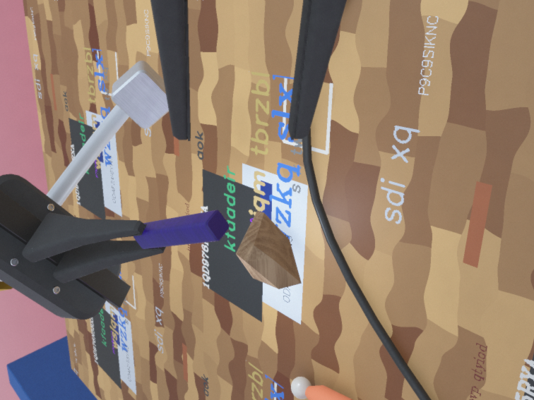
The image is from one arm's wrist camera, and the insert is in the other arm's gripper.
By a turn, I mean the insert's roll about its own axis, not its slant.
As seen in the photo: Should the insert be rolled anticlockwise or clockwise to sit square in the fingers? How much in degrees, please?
15° anticlockwise
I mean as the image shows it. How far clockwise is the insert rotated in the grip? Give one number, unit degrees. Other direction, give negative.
15
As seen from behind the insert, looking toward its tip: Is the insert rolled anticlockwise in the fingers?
yes
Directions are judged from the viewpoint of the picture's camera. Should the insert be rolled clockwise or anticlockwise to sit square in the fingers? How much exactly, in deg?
15° anticlockwise
